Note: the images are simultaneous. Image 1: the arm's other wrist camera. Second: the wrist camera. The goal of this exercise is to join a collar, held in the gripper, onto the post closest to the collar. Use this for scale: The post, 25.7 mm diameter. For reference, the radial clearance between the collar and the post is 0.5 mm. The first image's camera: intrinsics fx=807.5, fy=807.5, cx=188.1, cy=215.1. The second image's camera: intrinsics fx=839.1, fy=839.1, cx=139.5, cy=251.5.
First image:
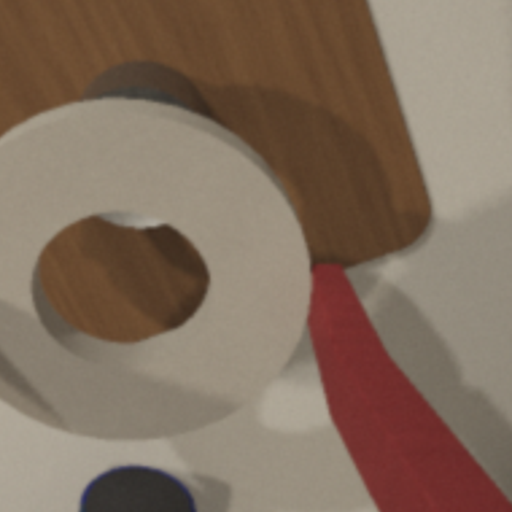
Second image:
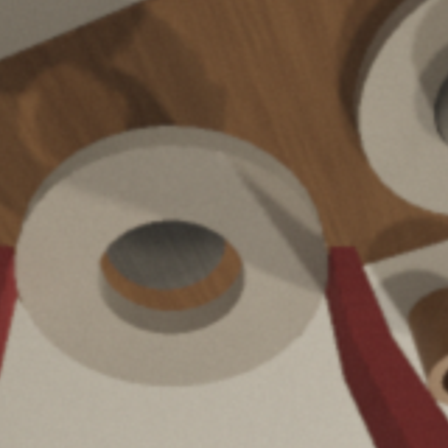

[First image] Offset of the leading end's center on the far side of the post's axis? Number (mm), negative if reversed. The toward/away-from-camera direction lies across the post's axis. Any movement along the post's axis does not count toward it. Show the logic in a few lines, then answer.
The first image: leading end at (125,271), post at (137,159)
The second image: leading end at (170,257), post at (165,243)
Let g be the gap along the axis, d the offset away from the first image's camera, and s the offset to the right in the first image
s ≈ 0.8 mm
In the first image it looks 17.4 mm out along the axis: 0.37 g + 0.93 d - 0.01 s = 17.4
In the second image it looks 2.6 mm out along the axis: 0.61 g - 0.78 d - 0.13 s = 2.6
Solving: g = 18.8 mm, d = 11.2 mm
So: 11.2
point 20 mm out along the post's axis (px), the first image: (129,209)
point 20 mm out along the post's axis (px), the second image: (164,306)
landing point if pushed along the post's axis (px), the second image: (170,200)
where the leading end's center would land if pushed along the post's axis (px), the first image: (132,218)
